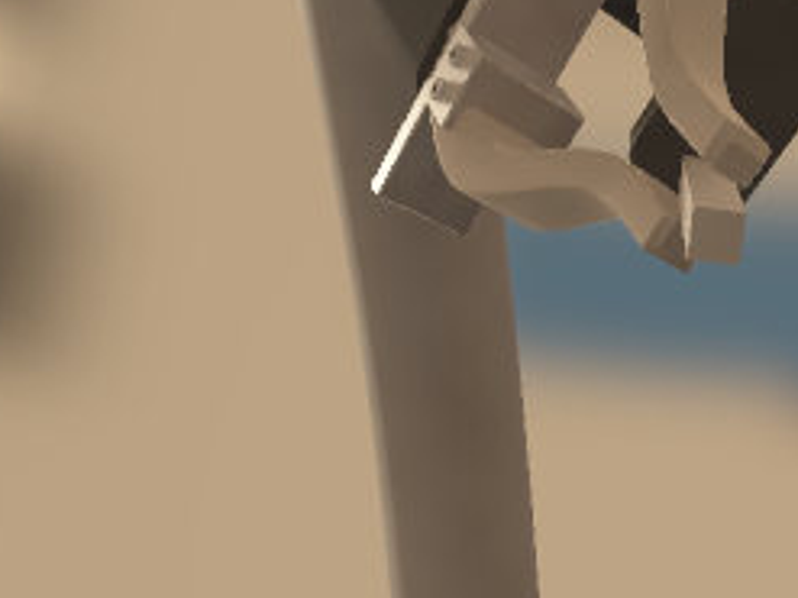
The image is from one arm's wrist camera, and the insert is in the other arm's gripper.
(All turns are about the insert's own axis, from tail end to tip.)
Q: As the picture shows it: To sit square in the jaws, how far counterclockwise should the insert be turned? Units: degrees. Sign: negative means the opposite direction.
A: -28.1

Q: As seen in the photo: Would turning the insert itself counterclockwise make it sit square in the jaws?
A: no

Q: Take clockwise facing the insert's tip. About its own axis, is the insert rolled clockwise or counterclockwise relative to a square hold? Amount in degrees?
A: counterclockwise, 28.1°

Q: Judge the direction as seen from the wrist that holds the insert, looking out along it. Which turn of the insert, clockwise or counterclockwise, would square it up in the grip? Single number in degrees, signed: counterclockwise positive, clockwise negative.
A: 28.1
